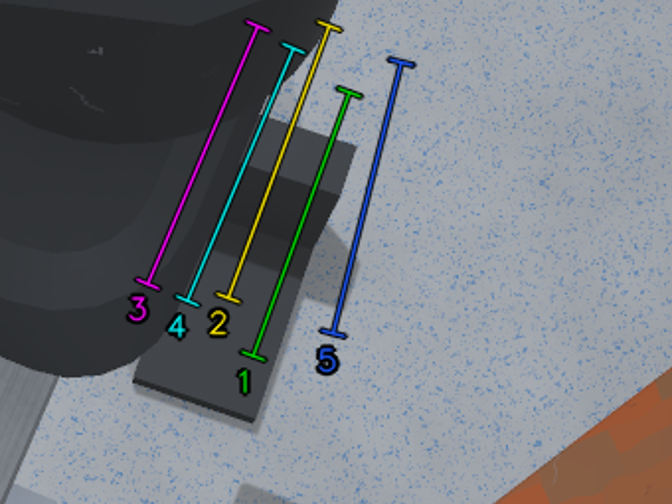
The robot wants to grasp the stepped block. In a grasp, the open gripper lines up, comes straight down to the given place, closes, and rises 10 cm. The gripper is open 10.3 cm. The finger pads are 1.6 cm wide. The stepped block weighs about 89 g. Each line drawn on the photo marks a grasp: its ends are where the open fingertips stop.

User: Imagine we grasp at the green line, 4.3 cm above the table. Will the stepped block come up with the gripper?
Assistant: Yes.
